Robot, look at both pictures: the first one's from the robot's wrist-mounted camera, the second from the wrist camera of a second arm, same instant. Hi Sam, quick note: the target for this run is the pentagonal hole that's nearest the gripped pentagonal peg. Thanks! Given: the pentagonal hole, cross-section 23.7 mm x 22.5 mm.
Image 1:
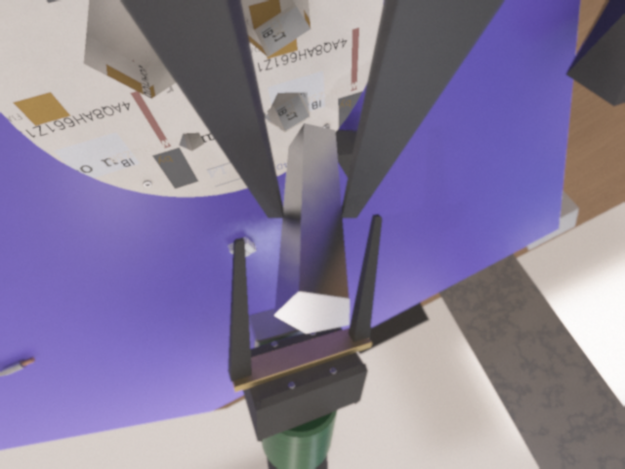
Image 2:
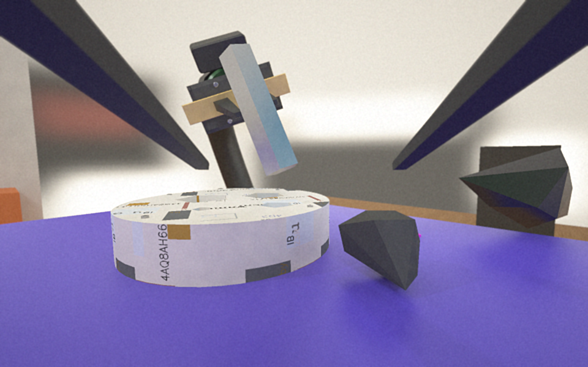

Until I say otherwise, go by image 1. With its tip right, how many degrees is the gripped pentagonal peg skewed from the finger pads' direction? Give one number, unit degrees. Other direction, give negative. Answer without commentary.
0

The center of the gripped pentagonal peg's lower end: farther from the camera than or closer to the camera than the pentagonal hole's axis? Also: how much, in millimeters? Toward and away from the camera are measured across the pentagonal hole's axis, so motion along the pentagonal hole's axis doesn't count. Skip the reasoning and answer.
Farther, 2.9 mm

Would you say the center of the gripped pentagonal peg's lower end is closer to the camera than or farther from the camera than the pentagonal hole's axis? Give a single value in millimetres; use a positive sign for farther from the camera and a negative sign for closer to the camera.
2.9

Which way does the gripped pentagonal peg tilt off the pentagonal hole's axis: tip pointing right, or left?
Right

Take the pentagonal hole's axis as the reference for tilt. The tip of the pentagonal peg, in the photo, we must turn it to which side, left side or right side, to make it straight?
left

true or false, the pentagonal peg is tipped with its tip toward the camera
false

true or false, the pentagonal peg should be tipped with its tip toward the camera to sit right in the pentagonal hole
true

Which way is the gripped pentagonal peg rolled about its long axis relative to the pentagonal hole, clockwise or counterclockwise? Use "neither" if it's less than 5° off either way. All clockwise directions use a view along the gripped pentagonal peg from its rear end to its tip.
neither
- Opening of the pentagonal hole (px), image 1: (289, 111)
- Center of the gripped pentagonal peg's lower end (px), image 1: (314, 145)
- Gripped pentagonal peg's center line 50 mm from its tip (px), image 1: (314, 221)
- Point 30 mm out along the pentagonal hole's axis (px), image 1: (309, 154)
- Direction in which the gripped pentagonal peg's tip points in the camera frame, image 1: [0.00, -0.73, 0.69]
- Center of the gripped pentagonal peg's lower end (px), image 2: (282, 169)
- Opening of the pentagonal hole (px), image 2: (276, 204)
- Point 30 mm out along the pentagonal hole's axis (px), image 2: (276, 160)
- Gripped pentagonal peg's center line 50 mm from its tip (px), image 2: (255, 102)
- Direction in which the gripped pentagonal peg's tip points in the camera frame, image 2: [0.37, 0.93, -0.04]
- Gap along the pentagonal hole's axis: 23.7 mm
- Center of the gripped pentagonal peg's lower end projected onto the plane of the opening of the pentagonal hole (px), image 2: (283, 204)
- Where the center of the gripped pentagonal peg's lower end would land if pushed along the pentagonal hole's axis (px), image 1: (298, 111)
